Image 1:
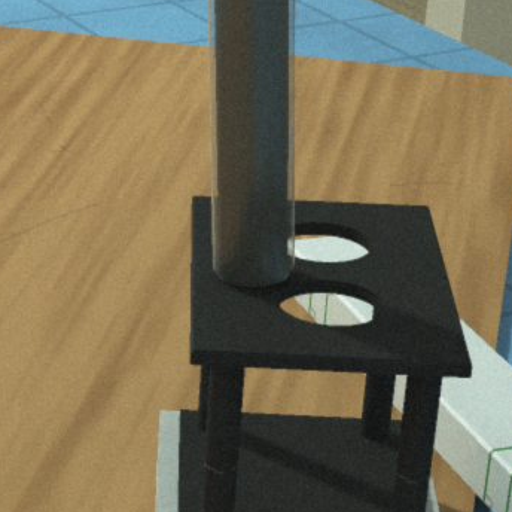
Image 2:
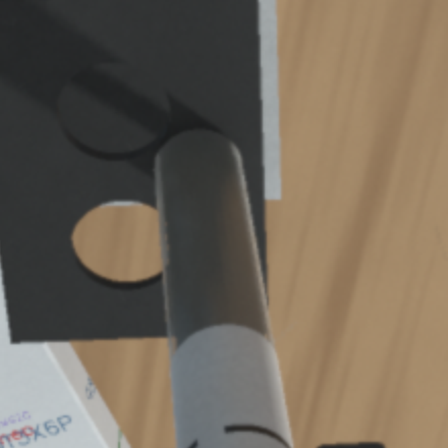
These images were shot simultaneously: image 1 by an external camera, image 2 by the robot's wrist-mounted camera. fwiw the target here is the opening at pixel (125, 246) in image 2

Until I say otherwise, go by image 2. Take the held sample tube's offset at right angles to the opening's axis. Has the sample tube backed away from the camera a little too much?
No
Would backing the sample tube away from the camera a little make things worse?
No
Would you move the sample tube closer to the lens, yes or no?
No
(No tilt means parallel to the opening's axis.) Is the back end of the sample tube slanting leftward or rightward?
It slants rightward.
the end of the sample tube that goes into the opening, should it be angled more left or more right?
right
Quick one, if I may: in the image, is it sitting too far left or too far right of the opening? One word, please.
right
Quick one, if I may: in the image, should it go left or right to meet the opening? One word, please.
left
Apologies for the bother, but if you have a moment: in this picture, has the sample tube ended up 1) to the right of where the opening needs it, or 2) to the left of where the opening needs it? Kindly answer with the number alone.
1
